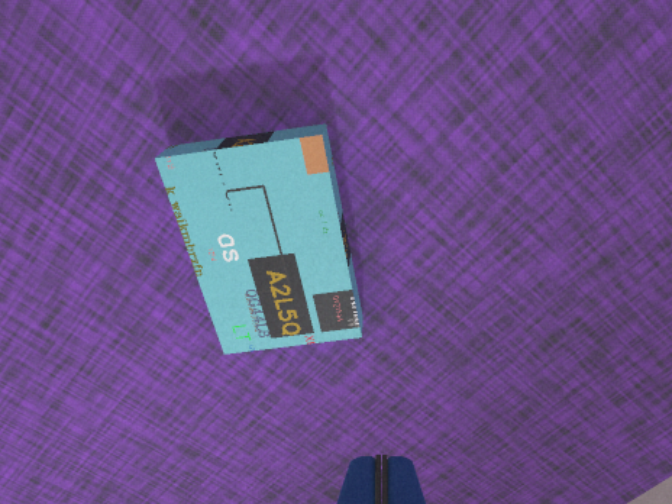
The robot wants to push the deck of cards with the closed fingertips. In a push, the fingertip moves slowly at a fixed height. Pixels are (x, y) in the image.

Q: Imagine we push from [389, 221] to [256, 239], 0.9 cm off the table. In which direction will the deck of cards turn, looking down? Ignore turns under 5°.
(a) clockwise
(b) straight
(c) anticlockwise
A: c
